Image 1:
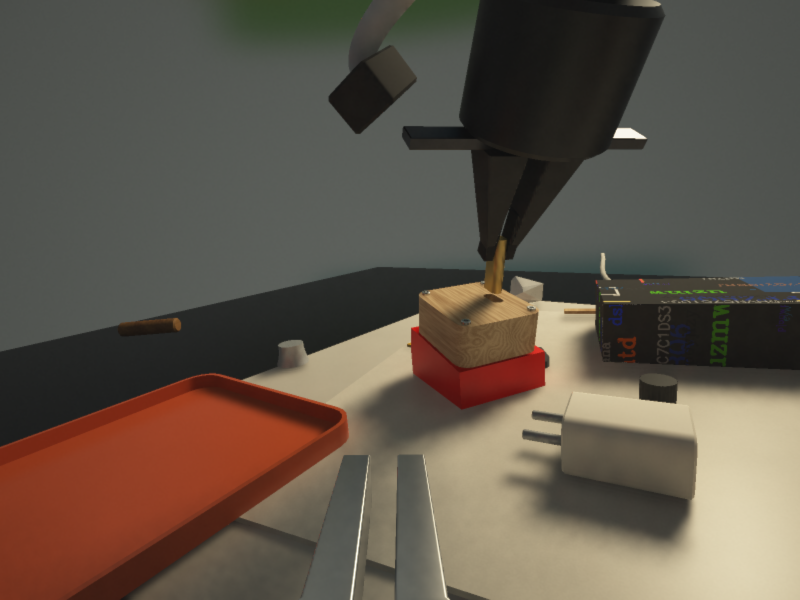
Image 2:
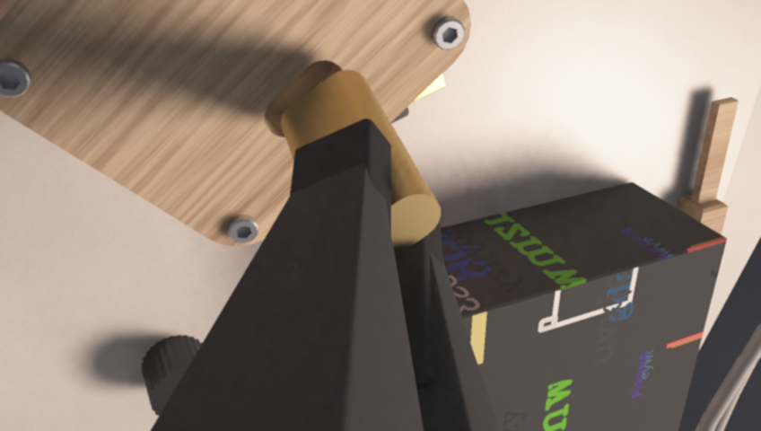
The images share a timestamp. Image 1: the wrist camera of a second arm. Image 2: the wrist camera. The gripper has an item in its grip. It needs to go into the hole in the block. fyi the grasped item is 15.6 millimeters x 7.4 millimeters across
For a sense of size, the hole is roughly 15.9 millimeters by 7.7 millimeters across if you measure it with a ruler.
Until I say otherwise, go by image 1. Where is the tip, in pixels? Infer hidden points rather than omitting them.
(492, 289)

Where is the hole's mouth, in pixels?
(493, 298)

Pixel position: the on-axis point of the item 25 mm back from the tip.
(496, 251)

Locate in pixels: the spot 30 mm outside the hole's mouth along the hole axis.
(496, 252)

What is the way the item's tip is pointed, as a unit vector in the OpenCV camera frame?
[-0.01, 0.93, 0.38]

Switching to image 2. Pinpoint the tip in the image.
(324, 106)

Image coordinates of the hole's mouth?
(304, 99)

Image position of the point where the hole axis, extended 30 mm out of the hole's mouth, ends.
(351, 202)

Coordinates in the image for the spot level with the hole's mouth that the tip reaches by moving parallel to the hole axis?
(317, 92)

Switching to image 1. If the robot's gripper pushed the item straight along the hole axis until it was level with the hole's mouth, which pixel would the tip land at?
(492, 296)

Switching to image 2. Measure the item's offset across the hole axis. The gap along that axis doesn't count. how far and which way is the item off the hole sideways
2.5 mm right

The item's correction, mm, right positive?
-2.5 mm

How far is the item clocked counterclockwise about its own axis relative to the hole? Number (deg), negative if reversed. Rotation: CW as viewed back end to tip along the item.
-9

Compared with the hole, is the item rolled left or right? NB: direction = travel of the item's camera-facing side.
Right

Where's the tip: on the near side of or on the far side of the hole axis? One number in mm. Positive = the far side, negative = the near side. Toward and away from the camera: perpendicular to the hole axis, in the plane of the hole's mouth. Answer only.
-0.2

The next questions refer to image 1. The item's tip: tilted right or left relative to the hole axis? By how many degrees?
Left, 1°

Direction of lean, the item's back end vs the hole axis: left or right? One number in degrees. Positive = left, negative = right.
-1
